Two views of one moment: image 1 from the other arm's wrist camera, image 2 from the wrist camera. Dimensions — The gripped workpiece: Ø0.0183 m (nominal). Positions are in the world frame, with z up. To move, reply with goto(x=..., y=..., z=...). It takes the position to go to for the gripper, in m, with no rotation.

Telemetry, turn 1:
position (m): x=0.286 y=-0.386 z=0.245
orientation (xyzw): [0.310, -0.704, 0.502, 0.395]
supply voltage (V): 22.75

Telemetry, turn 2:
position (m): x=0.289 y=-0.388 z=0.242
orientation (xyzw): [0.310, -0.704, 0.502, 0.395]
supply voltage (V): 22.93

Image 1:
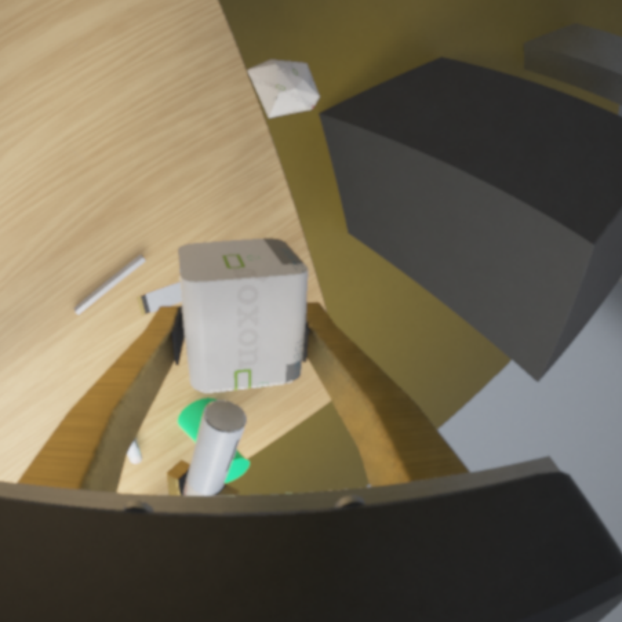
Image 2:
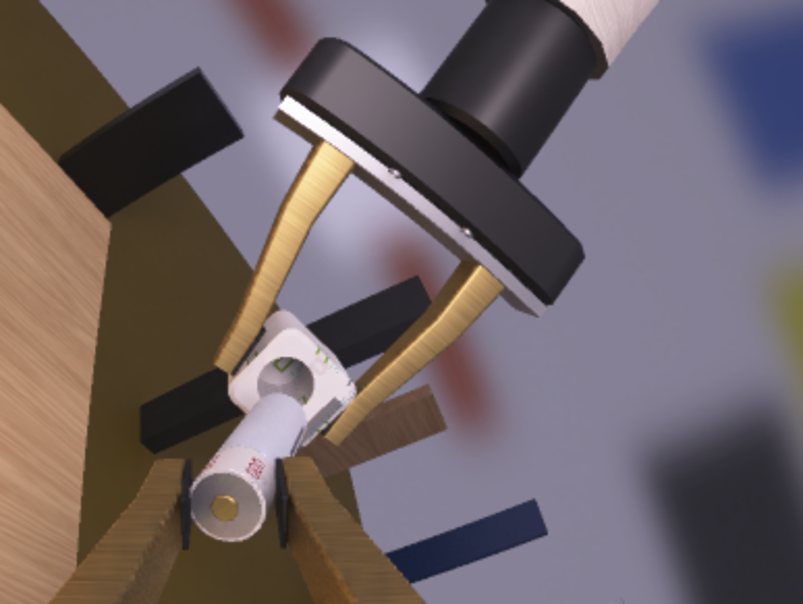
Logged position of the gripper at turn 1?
x=0.286 y=-0.386 z=0.245

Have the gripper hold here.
goto(x=0.289, y=-0.388, z=0.242)

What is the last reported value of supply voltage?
22.93 V
